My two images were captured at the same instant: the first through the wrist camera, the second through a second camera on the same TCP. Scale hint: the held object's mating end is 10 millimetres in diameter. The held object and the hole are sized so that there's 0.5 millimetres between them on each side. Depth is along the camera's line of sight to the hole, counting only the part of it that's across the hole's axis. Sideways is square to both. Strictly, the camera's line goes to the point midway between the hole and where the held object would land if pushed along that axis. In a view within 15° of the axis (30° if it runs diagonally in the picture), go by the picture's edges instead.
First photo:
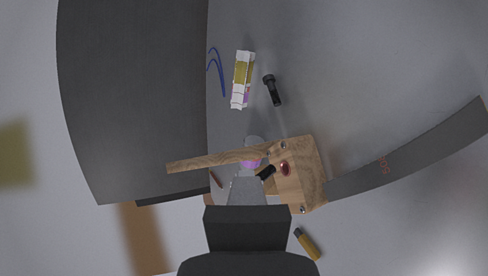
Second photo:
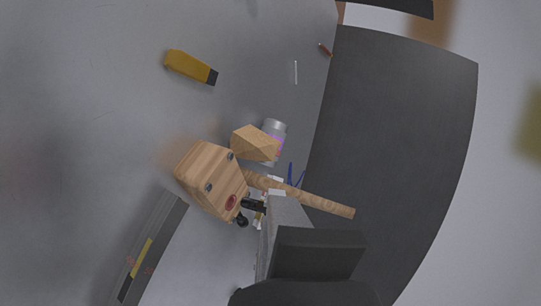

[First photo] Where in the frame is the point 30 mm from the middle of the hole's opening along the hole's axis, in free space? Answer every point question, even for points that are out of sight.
(256, 176)
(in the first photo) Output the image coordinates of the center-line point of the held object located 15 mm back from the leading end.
(261, 176)
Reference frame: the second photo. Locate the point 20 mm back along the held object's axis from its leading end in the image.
(260, 206)
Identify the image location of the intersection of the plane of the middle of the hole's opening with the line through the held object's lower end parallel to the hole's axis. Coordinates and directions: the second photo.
(236, 198)
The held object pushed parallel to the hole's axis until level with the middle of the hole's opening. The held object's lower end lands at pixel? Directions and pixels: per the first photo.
(279, 166)
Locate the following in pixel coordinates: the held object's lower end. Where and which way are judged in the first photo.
(273, 168)
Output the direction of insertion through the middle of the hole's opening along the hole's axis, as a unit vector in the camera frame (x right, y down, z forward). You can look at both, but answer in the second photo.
[-0.89, -0.27, 0.36]
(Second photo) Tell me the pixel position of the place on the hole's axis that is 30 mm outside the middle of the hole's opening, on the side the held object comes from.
(261, 216)
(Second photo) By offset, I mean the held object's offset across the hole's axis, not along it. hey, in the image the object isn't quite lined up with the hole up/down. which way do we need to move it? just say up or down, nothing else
down
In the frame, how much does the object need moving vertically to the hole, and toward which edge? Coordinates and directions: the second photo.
5.2 mm, toward the bottom edge
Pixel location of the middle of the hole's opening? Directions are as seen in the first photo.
(284, 168)
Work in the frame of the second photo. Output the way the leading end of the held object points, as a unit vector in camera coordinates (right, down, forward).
[-0.79, -0.04, 0.61]
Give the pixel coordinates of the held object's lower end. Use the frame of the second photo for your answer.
(243, 202)
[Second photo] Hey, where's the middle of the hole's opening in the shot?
(231, 202)
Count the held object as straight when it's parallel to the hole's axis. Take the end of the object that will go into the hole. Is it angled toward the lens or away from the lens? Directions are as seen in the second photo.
Away from the lens
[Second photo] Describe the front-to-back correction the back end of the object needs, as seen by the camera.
Leaning away from the camera
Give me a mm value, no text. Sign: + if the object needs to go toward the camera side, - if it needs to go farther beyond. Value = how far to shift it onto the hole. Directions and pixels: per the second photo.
5.7
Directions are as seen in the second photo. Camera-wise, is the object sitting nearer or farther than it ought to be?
farther
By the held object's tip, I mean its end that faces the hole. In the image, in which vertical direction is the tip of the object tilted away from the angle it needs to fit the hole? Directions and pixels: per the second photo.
Down
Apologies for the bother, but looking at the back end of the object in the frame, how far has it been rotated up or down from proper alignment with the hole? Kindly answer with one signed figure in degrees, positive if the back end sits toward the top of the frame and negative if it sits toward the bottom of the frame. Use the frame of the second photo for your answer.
+5°
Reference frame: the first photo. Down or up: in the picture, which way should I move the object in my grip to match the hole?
down
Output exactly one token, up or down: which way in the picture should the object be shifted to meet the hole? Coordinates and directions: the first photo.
down
